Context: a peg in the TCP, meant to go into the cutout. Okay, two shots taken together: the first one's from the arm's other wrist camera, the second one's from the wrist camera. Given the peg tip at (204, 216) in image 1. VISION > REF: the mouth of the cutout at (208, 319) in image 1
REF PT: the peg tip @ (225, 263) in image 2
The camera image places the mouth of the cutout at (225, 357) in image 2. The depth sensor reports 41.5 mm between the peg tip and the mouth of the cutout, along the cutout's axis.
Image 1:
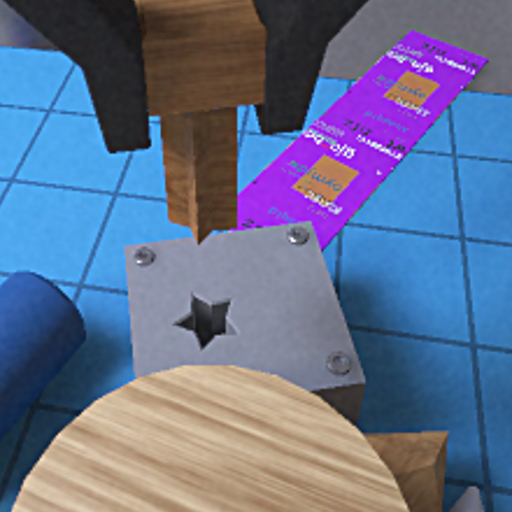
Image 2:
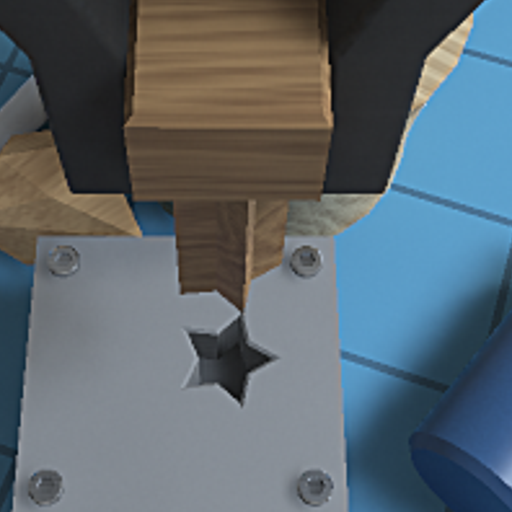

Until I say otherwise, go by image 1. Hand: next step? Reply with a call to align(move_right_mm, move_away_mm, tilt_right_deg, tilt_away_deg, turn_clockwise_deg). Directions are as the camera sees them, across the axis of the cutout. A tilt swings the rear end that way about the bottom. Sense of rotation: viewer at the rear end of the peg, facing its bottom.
align(0.0, 0.1, 0, 0, 0)
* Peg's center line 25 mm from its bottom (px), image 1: (201, 138)
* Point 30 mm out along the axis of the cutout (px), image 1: (205, 248)
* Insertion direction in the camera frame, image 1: [0.03, 0.77, 0.63]
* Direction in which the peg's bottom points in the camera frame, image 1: [0.03, 0.77, 0.64]
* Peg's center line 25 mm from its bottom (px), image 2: (226, 186)
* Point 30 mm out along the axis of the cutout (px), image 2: (225, 293)
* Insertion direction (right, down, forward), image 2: [0.00, 0.51, 0.86]
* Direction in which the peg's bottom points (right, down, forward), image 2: [0.00, 0.52, 0.86]
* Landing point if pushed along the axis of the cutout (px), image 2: (225, 357)
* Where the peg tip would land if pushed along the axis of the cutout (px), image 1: (208, 319)
